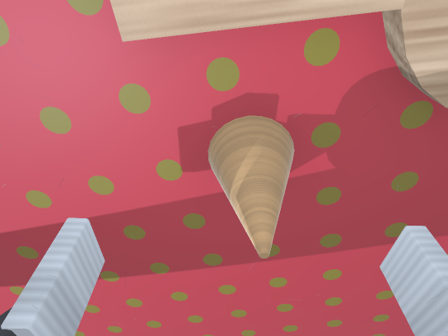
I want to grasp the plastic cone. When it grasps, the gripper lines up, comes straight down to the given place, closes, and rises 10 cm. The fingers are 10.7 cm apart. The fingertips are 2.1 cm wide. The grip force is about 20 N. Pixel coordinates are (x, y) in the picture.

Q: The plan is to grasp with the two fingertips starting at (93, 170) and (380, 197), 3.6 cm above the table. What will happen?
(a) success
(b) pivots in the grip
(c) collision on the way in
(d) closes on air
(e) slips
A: a
